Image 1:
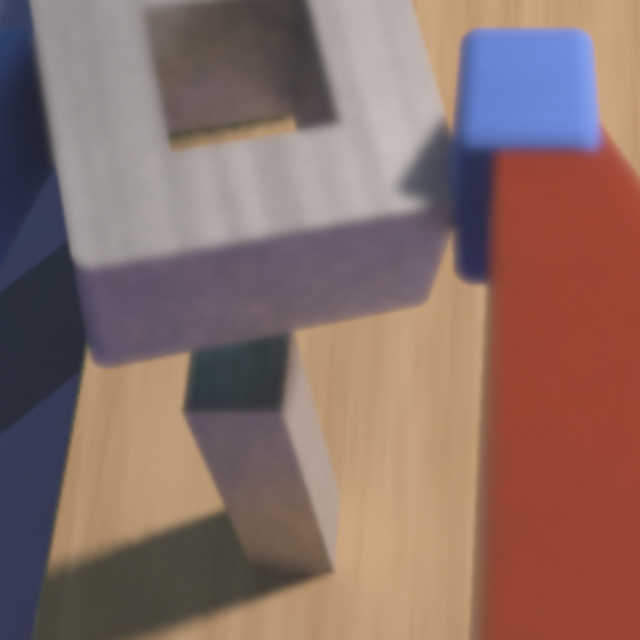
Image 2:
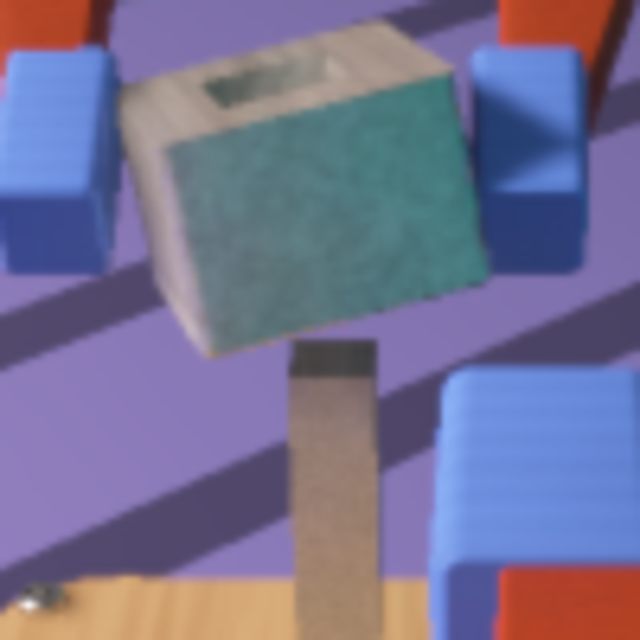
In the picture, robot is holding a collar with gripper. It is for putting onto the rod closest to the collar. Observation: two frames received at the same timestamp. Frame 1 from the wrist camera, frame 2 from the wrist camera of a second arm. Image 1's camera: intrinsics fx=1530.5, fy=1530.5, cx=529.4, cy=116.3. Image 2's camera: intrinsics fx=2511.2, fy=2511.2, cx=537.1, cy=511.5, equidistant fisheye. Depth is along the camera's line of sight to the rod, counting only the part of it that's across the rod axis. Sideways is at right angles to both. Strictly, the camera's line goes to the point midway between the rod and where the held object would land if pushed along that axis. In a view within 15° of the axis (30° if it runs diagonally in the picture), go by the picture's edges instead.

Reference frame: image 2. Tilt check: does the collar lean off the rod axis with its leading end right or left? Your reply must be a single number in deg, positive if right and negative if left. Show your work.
Leading end at [317, 281]
10 mm back along its center line: [290, 155]
If it were straight, that would be at [315, 157]
The difference has a component of 24.2 px left
At about 13.66 px/mm, that's 24.2 / 13.66 = 1.8 mm
Its rear end leans asin(1.8 / 10) = 10° that way, so its leading end points right
Final answer: 10
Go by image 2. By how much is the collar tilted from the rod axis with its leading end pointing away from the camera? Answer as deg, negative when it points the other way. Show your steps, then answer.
If it were straight, the collar would be seen about 66° from end-on
It's seen about 72° from end-on
Its rear end leans 72 - 66 = 6° away from the camera, so its leading end points toward the camera
Final answer: -6
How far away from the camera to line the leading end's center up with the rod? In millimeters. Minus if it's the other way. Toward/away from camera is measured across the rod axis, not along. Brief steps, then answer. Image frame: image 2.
Image 2: leading end at [317, 281], rod at [333, 358]
Image 1: leading end at [235, 187], rod at [238, 366]
Let g be the gap along the axis, d the offset away from image 2's camera, and s the offset to the right in image 2
s ≈ -1.0 mm
In image 2 it looks 5.8 mm out along the axis: 0.9 g + 0.44 d = 5.8
In image 1 it looks 11.2 mm out along the axis: 0.46 g - 0.83 d + 0.31 s = 11.2
Solving: g = 10.4 mm, d = -8.1 mm
Final answer: 8.1
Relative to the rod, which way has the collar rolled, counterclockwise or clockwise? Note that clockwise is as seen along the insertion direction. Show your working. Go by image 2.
Across its leading end, its midline runs from [177, 320] to [455, 244]
Matched to the rod, that would run from [176, 306] to [461, 257]
So it's rolled about 17° counterclockwise
Final answer: counterclockwise
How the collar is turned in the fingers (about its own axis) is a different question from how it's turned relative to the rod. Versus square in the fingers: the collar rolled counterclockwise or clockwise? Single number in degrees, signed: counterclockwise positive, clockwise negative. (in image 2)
16
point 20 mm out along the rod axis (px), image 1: [184, 216]
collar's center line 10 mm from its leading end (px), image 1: [238, 114]
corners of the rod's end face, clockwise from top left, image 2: [292, 340], [377, 340], [374, 378], [287, 378]
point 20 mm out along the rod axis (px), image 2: [328, 122]
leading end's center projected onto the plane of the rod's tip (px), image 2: [320, 405]
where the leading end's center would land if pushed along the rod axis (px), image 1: [258, 263]
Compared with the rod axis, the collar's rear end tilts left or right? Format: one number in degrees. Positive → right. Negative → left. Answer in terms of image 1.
8
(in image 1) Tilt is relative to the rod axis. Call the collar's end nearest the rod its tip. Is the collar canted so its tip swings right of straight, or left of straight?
Left
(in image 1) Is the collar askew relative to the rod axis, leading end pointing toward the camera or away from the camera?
away
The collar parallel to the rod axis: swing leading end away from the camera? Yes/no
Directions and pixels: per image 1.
no
